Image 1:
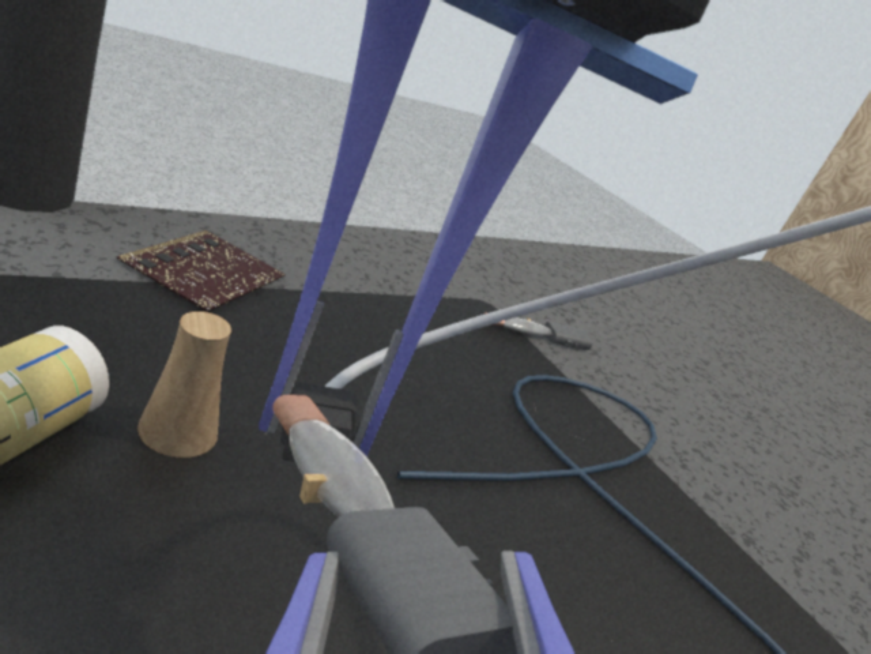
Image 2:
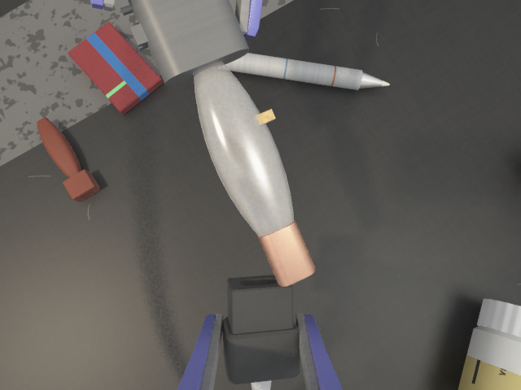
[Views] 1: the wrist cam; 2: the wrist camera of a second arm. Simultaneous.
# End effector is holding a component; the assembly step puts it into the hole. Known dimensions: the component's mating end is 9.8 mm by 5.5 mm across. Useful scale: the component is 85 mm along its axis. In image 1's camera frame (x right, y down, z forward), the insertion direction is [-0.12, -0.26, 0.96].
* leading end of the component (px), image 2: (297, 277)

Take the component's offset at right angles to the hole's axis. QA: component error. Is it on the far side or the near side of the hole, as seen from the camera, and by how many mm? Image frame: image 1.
Near side, 10.8 mm

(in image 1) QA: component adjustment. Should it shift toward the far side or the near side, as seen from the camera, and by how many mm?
Far side, 10.8 mm
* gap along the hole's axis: 3.5 mm
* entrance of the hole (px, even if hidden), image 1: (317, 444)
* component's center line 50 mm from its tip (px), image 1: (373, 520)
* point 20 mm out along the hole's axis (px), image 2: (257, 206)
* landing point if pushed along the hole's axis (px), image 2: (297, 291)

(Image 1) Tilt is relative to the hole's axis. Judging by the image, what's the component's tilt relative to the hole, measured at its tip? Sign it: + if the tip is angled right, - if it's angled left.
-22°

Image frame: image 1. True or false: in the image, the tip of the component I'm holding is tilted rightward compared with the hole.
False
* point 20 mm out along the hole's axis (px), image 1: (313, 481)
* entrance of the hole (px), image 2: (258, 281)
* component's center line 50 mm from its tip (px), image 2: (214, 82)

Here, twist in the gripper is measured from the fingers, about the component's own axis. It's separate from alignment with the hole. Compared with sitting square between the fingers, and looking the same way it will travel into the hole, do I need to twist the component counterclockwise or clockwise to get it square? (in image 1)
counterclockwise

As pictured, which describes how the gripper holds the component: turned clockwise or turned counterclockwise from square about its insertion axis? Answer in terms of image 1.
It's held turned clockwise from square.
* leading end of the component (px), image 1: (292, 405)

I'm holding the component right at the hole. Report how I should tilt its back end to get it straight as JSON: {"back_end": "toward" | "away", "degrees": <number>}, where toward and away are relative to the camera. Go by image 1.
{"back_end": "toward", "degrees": 2}

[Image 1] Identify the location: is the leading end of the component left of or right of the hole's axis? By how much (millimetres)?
left, 7.4 mm

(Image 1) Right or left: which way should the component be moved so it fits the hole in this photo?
right
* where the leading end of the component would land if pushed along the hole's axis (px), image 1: (293, 400)
